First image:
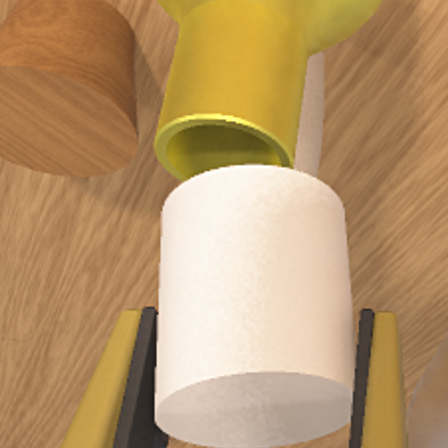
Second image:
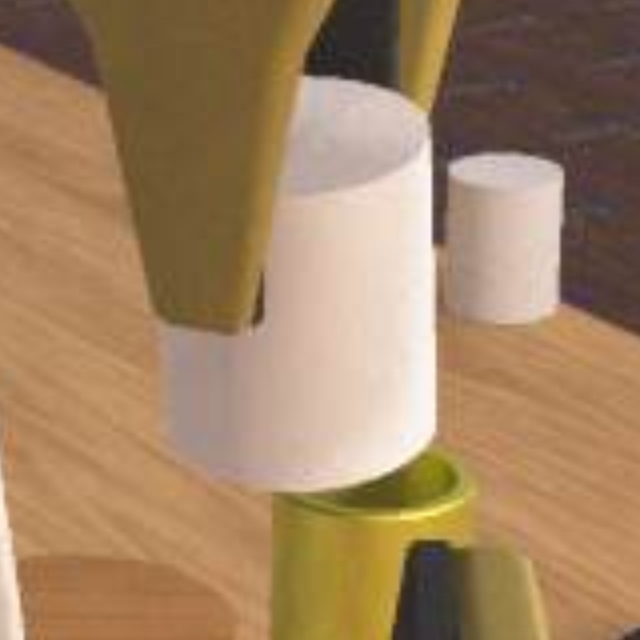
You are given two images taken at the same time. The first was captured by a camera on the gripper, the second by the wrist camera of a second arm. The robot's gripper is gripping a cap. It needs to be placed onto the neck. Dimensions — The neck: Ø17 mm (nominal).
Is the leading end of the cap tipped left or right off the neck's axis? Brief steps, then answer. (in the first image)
Leading end at [255, 216]
20 mm back along its center line: [258, 361]
If it were straight, that would be at [232, 363]
The difference has a component of 25.0 px right
At about 8.89 px/mm, that's 25.0 / 8.89 = 2.8 mm
Its rear end leans asin(2.8 / 20) = 8° that way, so its leading end points left
Final answer: left
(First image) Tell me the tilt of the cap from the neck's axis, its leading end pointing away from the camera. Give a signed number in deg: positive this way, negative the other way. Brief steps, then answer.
If it were straight, the cap would be seen about 58° from end-on
It's seen about 56° from end-on
Its rear end leans 58 - 56 = 2° closer to the camera, so its leading end points farther from the camera
Final answer: +2
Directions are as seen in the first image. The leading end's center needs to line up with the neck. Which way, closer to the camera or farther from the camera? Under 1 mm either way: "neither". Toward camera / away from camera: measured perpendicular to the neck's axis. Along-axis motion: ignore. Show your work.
The first image: leading end at [255, 216], neck at [224, 159]
The second image: leading end at [301, 423], neck at [373, 475]
Let g be the gap along the axis, d the offset away from the first image's camera, and s the offset to the right in the first image
s ≈ 4.8 mm
In the first image it looks 6.2 mm out along the axis: 0.82 g + 0.57 d - 0.01 s = 6.2
In the second image it looks -6.1 mm across the axis (right is positive): -0.75 d - 0.66 s = -6.1
Solving: g = 4.9 mm, d = 3.9 mm
Final answer: closer
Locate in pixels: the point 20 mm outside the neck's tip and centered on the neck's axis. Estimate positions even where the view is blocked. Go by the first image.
[198, 303]
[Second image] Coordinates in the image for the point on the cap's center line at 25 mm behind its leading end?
[288, 150]
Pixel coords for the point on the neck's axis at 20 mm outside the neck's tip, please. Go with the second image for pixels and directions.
[380, 250]
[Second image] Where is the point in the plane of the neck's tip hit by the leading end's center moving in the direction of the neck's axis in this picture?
[300, 478]
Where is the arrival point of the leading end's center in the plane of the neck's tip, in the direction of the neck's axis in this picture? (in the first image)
[260, 184]
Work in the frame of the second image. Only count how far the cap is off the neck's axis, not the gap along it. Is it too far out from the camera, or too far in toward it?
Too far in toward the camera, 1.0 mm.
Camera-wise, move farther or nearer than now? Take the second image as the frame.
Farther
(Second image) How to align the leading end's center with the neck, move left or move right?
right
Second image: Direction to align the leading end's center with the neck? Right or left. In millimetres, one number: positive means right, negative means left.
+6.1
